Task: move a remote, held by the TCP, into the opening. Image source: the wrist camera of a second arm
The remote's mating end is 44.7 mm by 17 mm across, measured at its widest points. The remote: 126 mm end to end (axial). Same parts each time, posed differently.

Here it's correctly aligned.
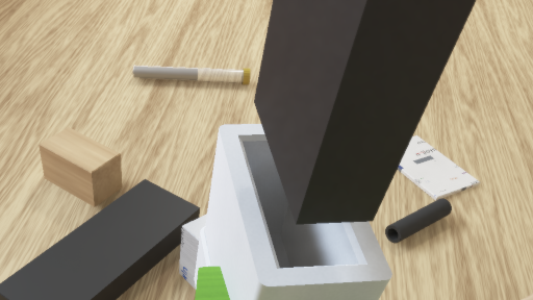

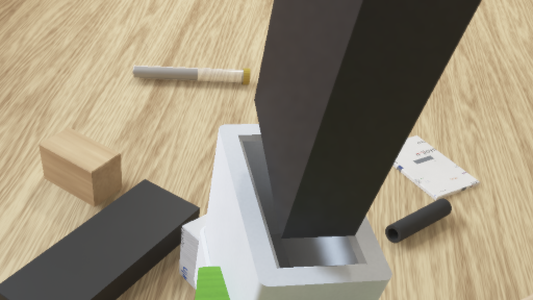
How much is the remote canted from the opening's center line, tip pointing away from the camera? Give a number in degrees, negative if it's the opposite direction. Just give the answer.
8

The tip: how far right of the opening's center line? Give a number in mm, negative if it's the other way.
-1.1

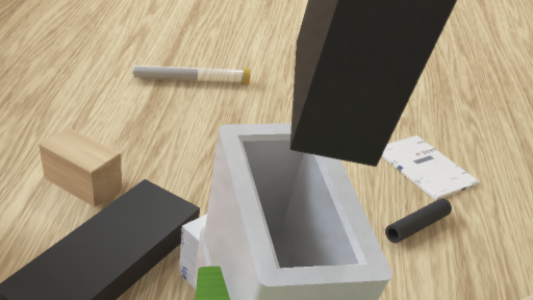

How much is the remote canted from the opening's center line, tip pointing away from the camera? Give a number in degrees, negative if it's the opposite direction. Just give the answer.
-2

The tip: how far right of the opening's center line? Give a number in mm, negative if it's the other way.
1.3
